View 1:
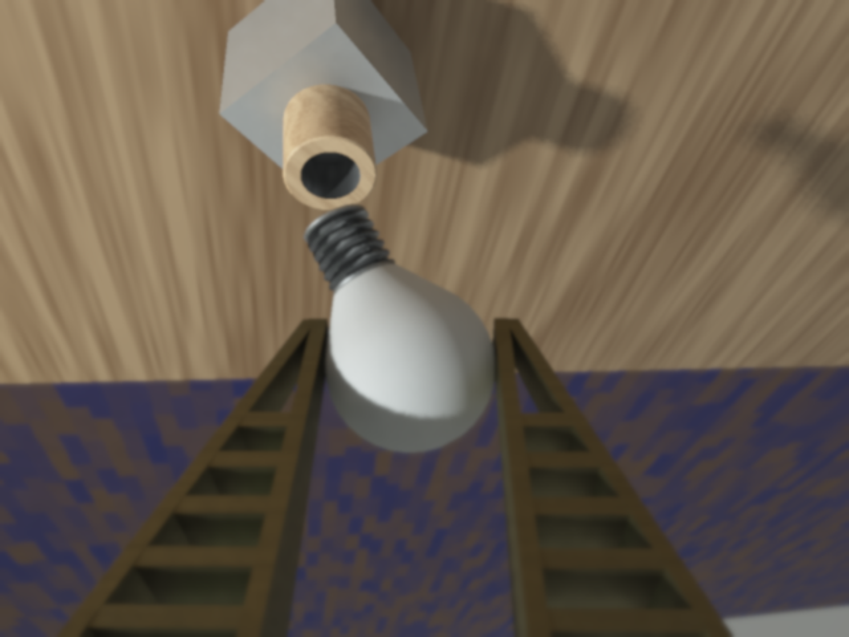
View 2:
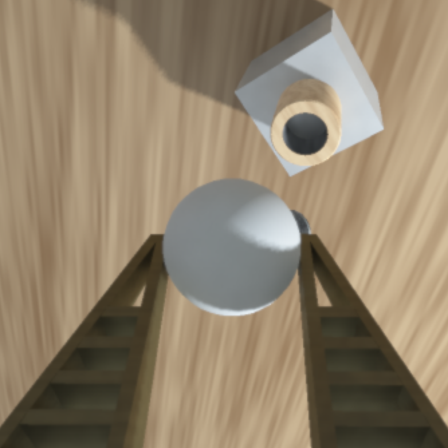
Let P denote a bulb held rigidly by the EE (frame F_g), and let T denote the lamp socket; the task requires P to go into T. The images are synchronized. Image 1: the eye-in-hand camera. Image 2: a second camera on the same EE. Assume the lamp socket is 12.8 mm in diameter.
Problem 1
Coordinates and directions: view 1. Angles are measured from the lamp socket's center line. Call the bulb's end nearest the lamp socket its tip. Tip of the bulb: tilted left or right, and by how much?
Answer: Left by 23°

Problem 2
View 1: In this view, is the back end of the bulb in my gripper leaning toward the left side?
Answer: No

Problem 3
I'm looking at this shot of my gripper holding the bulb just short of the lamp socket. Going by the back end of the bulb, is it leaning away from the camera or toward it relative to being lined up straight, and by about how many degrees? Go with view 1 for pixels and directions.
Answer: Away from the camera, 24°

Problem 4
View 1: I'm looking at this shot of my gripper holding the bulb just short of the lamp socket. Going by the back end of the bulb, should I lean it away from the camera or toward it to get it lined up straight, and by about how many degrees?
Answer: Toward the camera, 24°

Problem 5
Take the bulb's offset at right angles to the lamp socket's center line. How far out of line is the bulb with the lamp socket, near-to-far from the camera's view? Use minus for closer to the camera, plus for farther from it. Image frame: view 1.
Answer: -14.0 mm

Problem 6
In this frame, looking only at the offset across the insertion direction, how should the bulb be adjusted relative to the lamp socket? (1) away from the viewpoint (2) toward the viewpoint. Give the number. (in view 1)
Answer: 1

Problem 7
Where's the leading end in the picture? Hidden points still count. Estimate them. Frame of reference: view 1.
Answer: (334, 222)

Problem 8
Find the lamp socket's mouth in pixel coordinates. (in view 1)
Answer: (330, 176)

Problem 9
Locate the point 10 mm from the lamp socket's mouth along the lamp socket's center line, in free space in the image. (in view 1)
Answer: (332, 207)

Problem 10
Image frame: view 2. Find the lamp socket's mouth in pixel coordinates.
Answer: (305, 134)

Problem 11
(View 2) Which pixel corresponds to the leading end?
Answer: (289, 232)

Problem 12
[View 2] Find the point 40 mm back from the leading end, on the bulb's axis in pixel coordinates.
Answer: (197, 255)

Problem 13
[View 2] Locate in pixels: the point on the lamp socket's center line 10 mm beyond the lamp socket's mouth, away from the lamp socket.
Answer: (302, 149)

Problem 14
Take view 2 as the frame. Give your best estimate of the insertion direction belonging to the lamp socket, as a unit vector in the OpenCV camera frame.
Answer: [0.16, -0.55, 0.82]

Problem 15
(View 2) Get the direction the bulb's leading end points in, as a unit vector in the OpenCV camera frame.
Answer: [0.49, -0.10, 0.86]

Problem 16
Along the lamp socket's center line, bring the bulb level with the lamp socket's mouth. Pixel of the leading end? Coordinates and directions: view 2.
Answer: (298, 178)

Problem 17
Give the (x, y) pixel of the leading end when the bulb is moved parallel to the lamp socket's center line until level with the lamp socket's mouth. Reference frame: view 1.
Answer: (327, 119)

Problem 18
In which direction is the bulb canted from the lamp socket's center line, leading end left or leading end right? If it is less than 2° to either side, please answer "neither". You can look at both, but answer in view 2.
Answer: right

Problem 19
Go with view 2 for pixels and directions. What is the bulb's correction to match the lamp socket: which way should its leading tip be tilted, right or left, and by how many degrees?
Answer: Left, 23 degrees
